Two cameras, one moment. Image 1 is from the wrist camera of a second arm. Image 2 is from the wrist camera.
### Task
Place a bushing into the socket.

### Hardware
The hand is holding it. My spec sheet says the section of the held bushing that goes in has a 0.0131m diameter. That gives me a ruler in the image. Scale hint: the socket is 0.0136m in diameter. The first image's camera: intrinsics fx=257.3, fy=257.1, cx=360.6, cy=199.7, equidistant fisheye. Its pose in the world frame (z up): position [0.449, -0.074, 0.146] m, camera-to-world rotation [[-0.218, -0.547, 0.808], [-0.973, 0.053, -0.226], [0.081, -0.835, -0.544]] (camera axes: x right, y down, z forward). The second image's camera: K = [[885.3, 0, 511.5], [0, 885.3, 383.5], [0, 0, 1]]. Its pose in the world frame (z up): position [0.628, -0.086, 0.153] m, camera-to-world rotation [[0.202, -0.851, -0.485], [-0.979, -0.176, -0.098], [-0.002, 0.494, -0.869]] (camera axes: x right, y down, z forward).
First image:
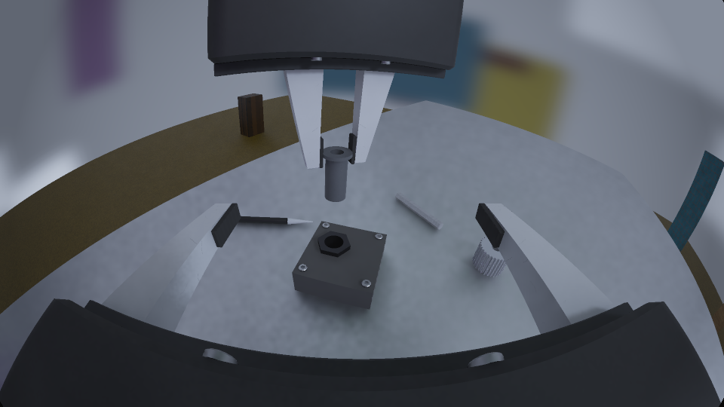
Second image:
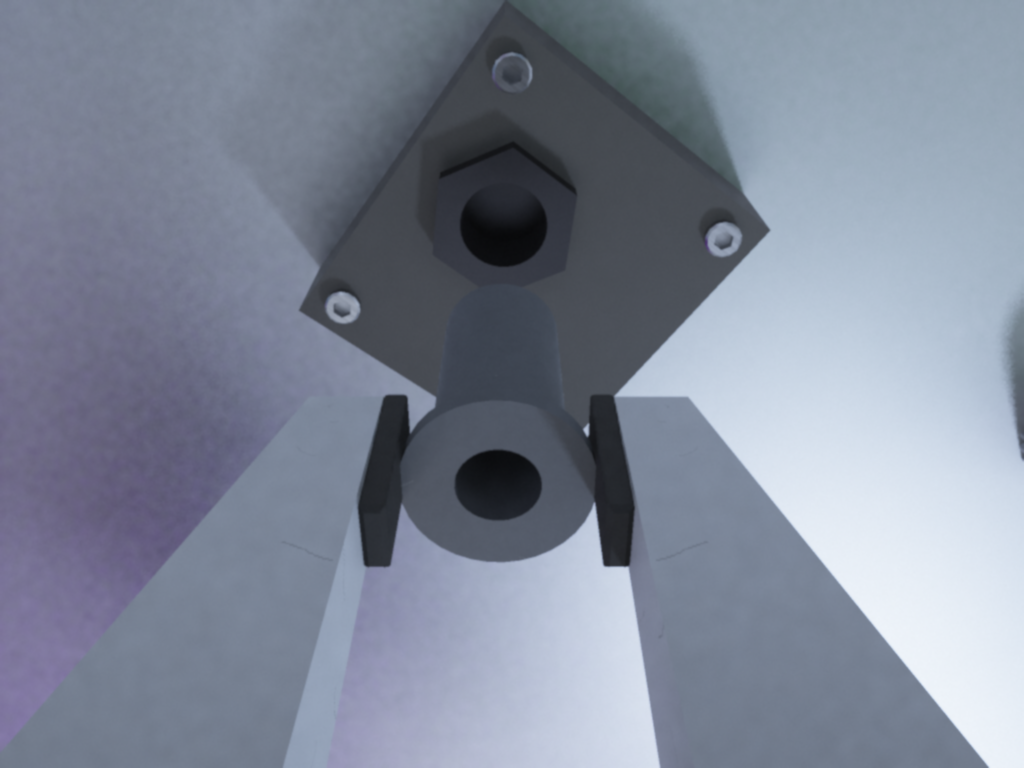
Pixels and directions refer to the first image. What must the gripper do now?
It's lined up and straight, so slide it straight in.
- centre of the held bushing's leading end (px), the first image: (335, 196)
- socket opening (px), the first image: (333, 241)
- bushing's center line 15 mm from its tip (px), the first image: (336, 174)
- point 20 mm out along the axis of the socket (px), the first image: (334, 219)
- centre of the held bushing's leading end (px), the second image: (501, 335)
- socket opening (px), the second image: (503, 226)
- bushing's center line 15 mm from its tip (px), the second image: (500, 400)
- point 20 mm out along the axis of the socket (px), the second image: (502, 276)
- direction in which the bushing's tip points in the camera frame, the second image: [0.00, -0.50, 0.87]
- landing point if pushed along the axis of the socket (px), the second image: (504, 225)
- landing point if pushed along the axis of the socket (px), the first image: (334, 241)
